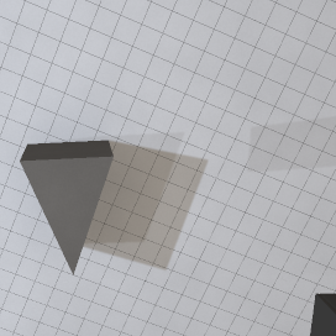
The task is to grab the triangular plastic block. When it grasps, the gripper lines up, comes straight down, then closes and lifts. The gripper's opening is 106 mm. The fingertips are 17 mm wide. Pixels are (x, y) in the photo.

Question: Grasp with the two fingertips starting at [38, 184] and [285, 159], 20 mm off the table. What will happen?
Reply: A finger hits the triangular plastic block on the way in.
